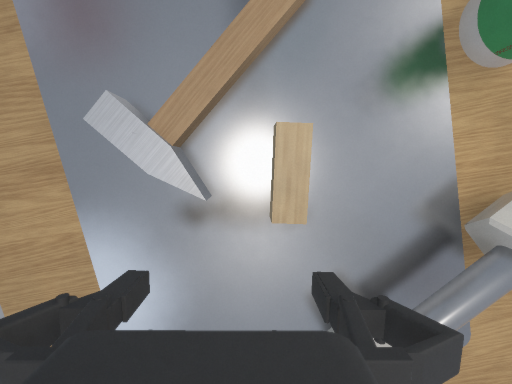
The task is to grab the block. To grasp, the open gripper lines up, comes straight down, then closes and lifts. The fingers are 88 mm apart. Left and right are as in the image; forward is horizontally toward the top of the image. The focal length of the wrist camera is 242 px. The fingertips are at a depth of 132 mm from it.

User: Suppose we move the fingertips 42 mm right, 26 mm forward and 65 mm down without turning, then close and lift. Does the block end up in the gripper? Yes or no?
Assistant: Yes

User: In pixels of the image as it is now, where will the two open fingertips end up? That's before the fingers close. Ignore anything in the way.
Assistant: (235, 209) and (344, 210)

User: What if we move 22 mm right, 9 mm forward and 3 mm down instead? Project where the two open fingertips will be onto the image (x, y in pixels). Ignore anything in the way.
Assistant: (191, 262) and (349, 264)

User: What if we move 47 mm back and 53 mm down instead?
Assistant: (181, 304) and (293, 305)

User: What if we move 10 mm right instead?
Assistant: (168, 281) and (329, 282)
